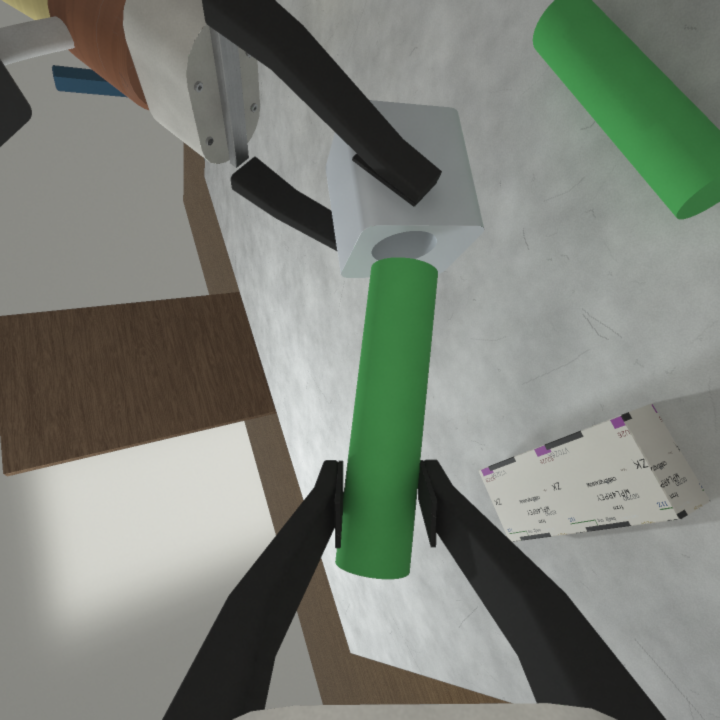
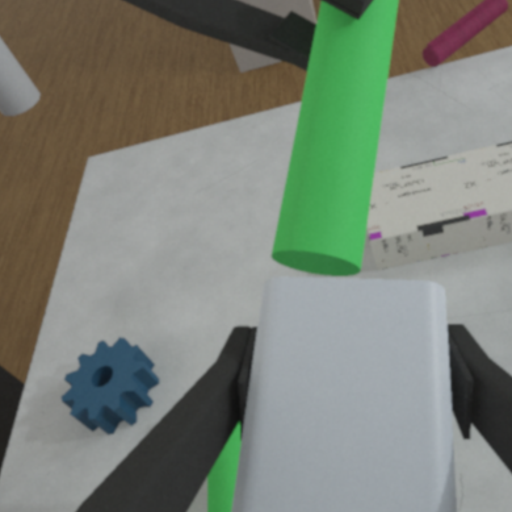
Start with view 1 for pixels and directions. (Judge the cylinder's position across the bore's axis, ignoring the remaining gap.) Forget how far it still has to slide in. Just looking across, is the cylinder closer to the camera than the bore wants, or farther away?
closer
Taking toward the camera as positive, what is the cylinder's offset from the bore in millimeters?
8.8 mm
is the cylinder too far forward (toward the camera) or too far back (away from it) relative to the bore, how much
too far forward, 8.8 mm
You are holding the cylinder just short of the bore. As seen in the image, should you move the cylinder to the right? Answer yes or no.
Yes
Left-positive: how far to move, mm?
-1.9 mm
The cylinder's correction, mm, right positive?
1.9 mm
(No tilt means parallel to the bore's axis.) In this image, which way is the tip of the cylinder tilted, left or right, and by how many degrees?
Right, 15 degrees
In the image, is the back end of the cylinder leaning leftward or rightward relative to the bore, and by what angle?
Leftward, 15°
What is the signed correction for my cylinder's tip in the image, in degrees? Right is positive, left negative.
-15°
